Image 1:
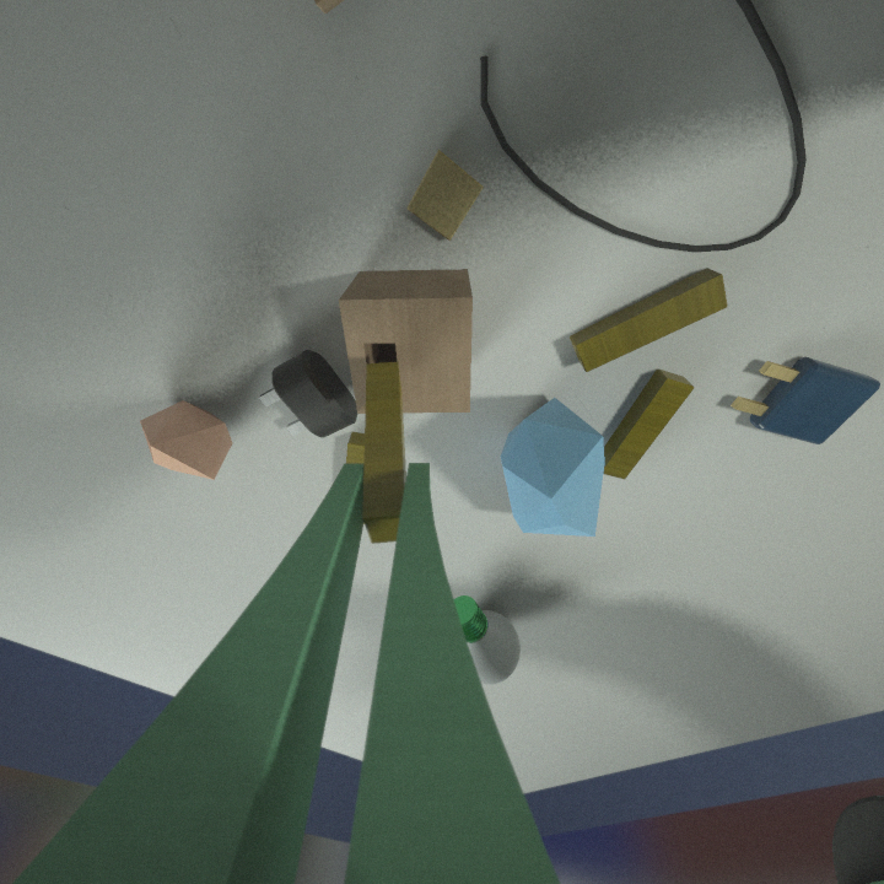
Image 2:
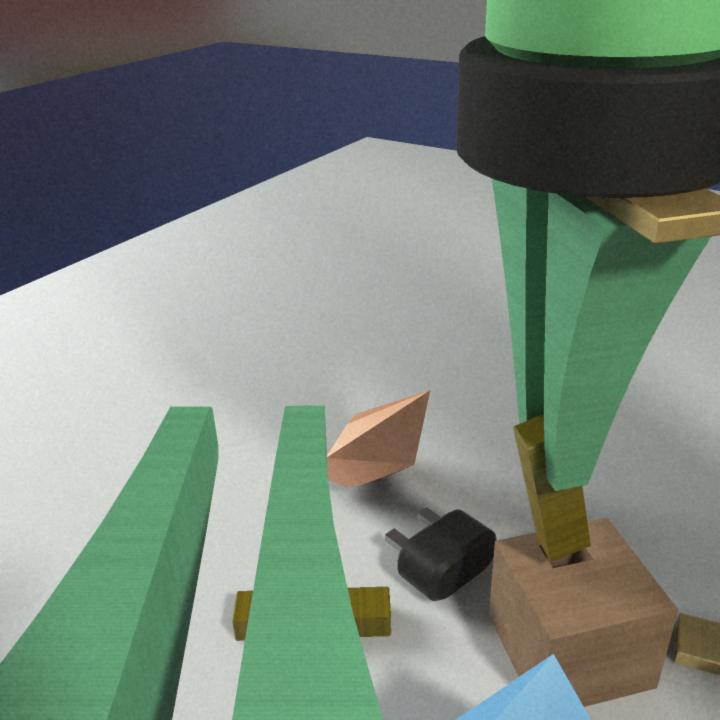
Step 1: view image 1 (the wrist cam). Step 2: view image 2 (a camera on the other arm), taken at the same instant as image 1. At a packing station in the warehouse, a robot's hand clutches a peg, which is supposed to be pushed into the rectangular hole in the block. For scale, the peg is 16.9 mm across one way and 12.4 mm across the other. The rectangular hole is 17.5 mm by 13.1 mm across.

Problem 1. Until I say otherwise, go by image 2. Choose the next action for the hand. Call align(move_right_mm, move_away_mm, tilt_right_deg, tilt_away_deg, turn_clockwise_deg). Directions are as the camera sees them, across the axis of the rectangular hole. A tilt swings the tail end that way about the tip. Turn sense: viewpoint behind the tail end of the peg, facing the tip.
align(1.3, 3.3, 10, 14, 0)
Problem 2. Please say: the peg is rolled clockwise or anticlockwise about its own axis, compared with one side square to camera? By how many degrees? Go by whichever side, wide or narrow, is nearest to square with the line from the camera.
Anticlockwise, 18.0°
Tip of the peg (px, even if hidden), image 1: [385, 377]
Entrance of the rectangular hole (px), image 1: [381, 363]
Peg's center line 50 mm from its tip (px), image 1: [386, 481]
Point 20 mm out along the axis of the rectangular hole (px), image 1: [374, 385]
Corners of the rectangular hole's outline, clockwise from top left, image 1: [363, 343], [395, 342], [399, 381], [368, 382]
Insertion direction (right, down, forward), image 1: [0.01, -0.59, 0.81]
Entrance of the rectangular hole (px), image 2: [565, 552]
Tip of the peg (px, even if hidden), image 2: [563, 542]
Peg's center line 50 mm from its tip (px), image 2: [549, 461]
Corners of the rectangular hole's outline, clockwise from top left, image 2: [538, 545], [577, 537], [593, 559], [553, 568]
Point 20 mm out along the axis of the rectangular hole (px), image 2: [571, 515]
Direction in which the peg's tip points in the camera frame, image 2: [0.28, 0.72, 0.64]
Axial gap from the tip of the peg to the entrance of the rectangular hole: 8.0 mm
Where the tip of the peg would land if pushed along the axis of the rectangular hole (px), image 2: [561, 557]
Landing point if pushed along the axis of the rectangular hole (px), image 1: [387, 369]
